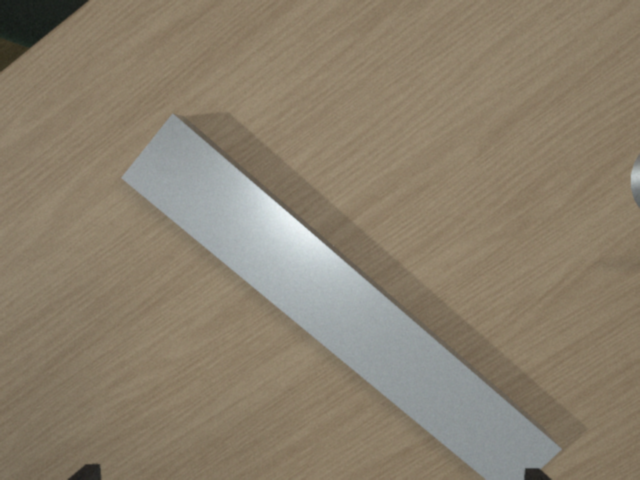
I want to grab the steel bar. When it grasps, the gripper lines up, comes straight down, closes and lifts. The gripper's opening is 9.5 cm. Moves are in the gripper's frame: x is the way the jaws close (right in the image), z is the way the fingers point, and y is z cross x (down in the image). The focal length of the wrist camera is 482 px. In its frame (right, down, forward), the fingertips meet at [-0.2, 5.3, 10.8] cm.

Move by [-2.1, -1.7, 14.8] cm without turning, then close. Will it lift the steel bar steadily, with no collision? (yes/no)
no

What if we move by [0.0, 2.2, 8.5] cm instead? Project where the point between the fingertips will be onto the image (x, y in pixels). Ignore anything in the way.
[314, 383]

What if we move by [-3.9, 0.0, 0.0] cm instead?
[139, 473]
